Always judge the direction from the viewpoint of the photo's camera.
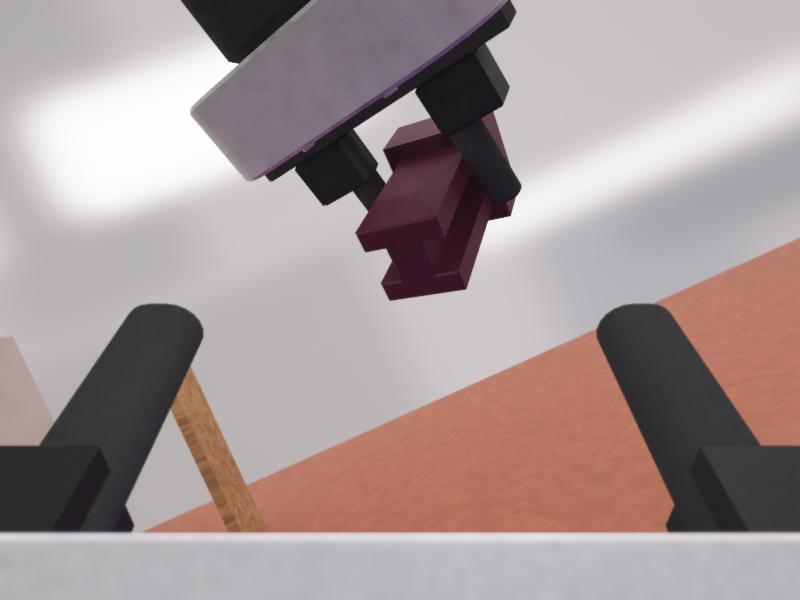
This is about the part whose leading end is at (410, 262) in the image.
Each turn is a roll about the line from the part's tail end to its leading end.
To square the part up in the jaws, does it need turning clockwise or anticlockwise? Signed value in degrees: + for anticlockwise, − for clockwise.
13
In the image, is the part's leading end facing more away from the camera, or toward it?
toward
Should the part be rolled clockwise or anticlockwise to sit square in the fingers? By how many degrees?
anticlockwise, 13°
